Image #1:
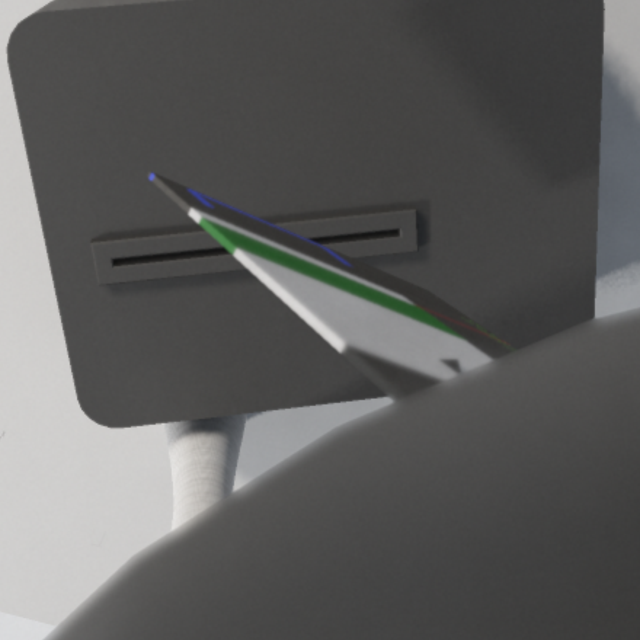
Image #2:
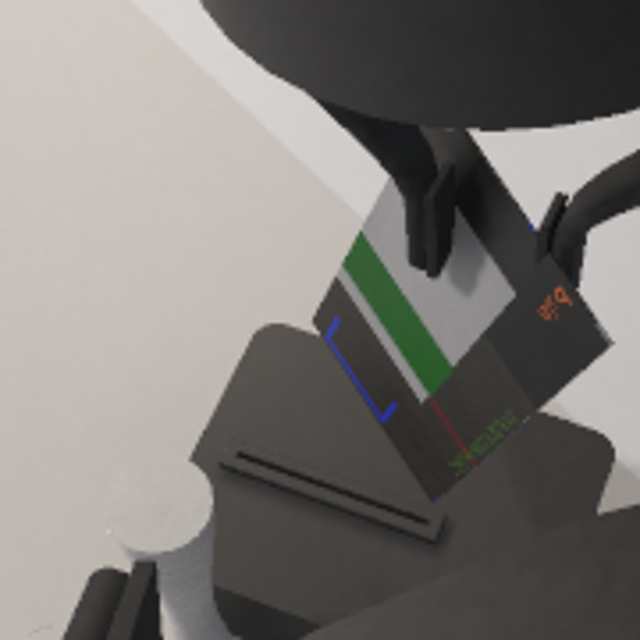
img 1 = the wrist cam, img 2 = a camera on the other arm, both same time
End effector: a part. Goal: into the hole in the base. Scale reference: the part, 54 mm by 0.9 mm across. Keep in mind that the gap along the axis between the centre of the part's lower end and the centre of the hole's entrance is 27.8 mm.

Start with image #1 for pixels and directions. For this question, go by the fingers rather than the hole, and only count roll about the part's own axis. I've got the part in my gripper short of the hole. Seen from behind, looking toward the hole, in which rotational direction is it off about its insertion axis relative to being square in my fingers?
Clockwise

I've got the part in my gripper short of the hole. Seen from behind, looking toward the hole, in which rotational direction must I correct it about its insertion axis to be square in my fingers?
Counter-clockwise

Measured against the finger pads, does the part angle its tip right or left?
left

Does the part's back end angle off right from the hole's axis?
yes

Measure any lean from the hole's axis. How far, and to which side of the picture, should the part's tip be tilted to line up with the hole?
17° to the right

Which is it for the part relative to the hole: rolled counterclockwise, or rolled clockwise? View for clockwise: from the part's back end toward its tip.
clockwise

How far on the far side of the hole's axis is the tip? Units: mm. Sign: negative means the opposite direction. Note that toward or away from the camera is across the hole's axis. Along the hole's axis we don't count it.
-9.4

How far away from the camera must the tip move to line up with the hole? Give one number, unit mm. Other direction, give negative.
9.4

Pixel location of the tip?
(299, 238)

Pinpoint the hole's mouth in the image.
(258, 248)

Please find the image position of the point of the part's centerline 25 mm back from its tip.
(363, 285)

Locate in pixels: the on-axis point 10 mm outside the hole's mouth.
(260, 265)

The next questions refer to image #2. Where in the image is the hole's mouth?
(331, 487)

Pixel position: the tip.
(372, 411)

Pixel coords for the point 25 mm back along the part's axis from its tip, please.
(406, 367)

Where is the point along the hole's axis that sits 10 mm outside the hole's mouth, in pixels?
(331, 469)

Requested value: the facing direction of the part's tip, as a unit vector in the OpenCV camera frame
[-0.27, 0.25, 0.93]

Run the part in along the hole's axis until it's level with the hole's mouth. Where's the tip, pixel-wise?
(368, 465)

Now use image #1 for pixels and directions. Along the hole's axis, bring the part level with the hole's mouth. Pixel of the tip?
(288, 193)

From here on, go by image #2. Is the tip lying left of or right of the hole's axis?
right
